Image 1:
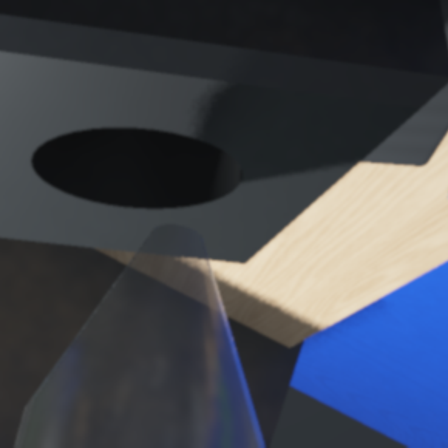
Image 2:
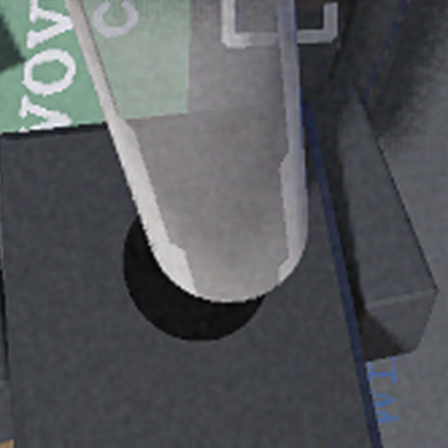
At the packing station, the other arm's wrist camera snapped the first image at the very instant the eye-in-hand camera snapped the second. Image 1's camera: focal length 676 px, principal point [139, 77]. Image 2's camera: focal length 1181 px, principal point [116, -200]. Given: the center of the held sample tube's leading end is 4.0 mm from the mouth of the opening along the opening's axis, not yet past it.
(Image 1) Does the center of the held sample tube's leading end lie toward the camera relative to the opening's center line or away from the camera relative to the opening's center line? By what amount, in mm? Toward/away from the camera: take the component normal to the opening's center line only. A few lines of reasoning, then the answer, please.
Image 1: leading end at [177, 236], opening at [136, 173]
Image 2: leading end at [237, 267], opening at [196, 261]
Let g be the gap along the axis, d the offset away from image 1's camera, and s the offset to the right in image 1
s ≈ 3.5 mm
In image 1 it looks 4.6 mm out along the axis: 0.93 g + 0.37 d - 0.01 s = 4.6
In image 2 it looks 0.7 mm out along the axis: 0.22 g - 0.82 d + 0.53 s = 0.7
Solving: g = 4.0 mm, d = 2.5 mm
Answer: 2.5 mm away
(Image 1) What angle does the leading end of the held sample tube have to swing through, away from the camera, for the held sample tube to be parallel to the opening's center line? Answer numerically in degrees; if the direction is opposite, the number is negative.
-9
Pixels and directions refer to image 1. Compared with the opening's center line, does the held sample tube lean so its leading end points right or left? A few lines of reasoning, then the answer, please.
Leading end at [177, 236]
10 mm back along its center line: [155, 368]
If it were straight, that would be at [171, 375]
The difference has a component of 17.1 px left
At about 14.38 px/mm, that's 17.1 / 14.38 = 1.2 mm
Its rear end leans asin(1.2 / 10) = 7° that way, so its leading end points right
Answer: Right
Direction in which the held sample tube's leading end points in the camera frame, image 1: [0.19, -0.76, 0.62]
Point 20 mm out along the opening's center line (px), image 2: [209, 213]
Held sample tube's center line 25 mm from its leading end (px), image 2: [217, 173]
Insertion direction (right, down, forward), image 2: [-0.01, 0.55, 0.83]
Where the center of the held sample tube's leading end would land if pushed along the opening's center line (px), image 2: [233, 276]
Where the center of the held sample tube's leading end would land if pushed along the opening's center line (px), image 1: [179, 188]
